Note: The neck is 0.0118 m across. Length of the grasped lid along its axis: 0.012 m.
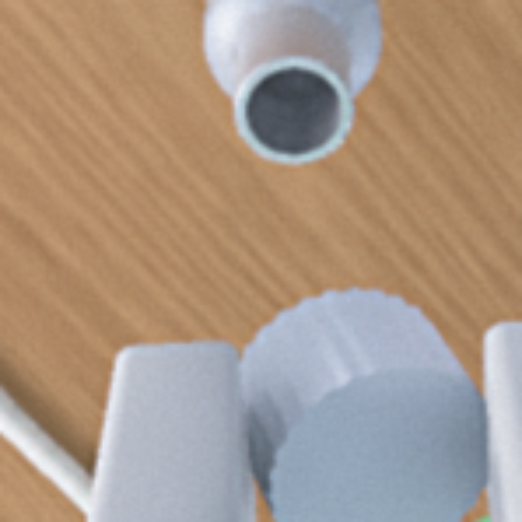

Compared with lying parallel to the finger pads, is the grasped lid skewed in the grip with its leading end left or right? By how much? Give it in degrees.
17° left
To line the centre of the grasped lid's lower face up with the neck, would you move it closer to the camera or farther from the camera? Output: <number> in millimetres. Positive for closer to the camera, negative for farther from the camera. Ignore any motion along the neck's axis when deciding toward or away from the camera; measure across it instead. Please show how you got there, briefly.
Leading end at [336, 386], neck at [293, 111]
Gap along the axis ≈ 39.6 mm
Pushed straight on, it lands at [326, 167]
Its miss has a component of 56.3 px farther from the camera
Scale that way ≈ 9.03 px/mm
Offset = 56.3 / 9.03 = 6.2 mm
Final answer: 6.2
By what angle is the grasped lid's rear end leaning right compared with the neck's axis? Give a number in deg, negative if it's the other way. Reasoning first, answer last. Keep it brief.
Leading end at [336, 386]
10 mm back along its center line: [377, 455]
If it were straight, that would be at [339, 458]
The difference has a component of 37.9 px right
At about 12.91 px/mm, that's 37.9 / 12.91 = 2.9 mm
Its rear end leans asin(2.9 / 10) = 17° that way, so its leading end points left
Final answer: 17
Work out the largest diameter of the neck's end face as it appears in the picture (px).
119
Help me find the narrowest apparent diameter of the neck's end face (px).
107
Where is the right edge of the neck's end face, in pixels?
[353, 110]
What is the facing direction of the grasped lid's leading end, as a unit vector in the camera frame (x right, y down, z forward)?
[-0.26, -0.49, 0.83]
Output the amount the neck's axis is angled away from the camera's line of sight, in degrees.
25
